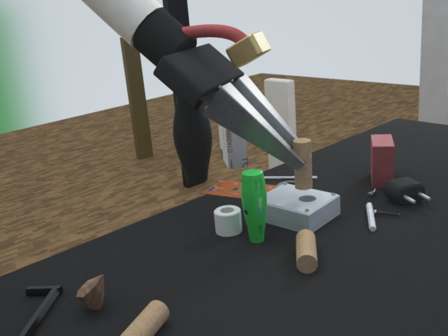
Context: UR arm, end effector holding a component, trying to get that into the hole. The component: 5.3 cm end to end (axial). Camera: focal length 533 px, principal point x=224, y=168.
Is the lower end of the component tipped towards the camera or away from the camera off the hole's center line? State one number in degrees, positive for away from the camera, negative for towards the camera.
0.0
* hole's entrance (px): x=307, y=198
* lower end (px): x=303, y=186
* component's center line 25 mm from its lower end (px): x=302, y=165
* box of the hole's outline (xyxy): [298, 195, 316, 202]
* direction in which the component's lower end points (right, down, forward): [0.08, 0.94, 0.32]
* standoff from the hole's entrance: 14.0 mm
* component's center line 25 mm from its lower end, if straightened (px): x=302, y=165
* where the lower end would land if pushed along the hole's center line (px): x=304, y=198
